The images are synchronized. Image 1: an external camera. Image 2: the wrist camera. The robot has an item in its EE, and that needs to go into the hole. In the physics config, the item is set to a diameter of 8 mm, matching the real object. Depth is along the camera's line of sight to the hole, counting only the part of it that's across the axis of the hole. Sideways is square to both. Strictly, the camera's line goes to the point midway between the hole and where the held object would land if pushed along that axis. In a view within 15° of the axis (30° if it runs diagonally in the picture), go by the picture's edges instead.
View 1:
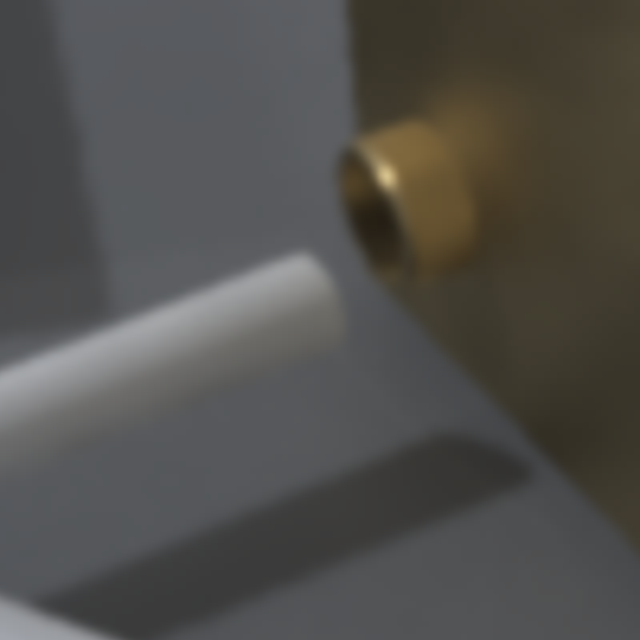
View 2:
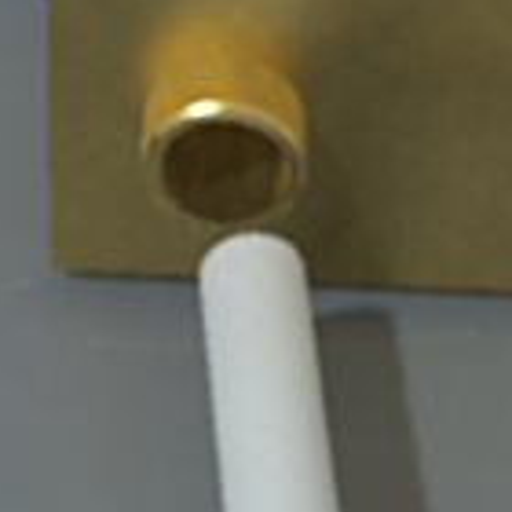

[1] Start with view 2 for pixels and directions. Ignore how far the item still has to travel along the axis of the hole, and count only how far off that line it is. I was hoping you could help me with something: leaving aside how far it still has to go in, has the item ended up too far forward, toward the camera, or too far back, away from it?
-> back
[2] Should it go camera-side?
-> Yes.
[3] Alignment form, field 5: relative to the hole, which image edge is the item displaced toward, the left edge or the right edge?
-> Right edge
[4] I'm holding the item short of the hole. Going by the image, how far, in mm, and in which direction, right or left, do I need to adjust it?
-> 2.1 mm, left
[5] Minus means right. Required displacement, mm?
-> 2.1 mm
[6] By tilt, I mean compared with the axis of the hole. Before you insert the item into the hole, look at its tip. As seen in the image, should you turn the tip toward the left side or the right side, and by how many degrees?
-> The right side, 5 degrees
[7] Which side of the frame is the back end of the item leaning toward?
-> Right
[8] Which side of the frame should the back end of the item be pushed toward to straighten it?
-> Left
